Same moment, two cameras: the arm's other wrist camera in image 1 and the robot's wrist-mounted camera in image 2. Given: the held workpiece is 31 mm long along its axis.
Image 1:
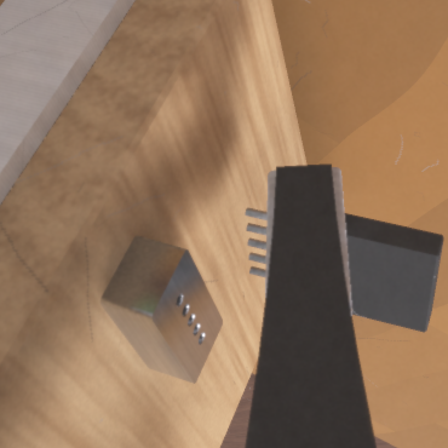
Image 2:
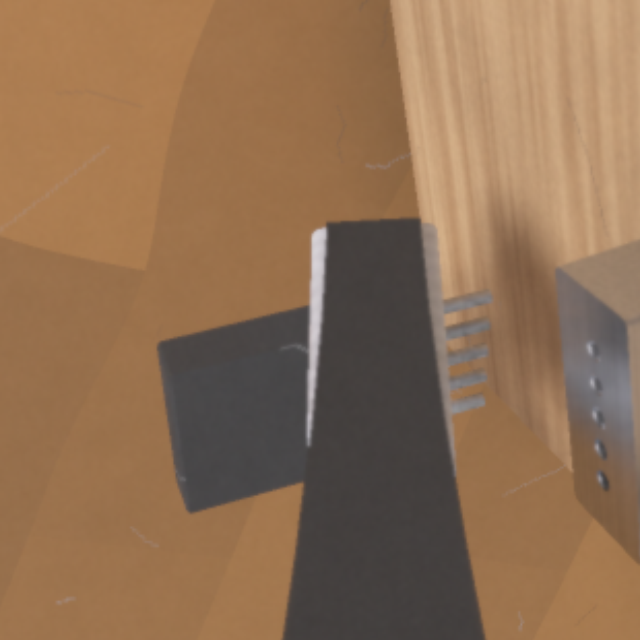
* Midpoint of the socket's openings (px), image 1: [191, 320]
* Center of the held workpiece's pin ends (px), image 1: [248, 241]
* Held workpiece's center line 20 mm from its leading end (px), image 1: [366, 269]
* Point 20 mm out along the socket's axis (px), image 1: [309, 356]
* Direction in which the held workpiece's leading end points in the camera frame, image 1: [-0.95, -0.21, 0.21]
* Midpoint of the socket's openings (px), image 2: [598, 417]
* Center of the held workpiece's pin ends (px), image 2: [485, 349]
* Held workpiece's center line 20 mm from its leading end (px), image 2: [289, 400]
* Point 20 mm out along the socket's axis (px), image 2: [393, 495]
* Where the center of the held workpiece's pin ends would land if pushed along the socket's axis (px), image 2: [514, 338]
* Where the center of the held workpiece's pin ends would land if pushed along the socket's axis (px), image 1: [231, 237]

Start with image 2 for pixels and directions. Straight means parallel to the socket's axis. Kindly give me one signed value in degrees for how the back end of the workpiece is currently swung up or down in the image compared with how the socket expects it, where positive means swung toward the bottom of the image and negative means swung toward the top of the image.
-5°

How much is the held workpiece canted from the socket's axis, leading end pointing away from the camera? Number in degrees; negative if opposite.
-1

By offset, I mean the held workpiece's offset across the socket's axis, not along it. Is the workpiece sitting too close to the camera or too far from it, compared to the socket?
Too far

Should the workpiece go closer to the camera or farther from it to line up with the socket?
Closer

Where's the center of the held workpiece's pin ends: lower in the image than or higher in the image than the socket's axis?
Higher

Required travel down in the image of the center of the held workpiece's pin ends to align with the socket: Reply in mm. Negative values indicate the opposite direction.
9.5

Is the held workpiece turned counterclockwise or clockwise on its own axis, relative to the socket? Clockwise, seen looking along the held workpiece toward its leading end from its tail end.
Clockwise

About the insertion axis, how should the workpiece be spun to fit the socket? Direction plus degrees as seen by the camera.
CCW 14°
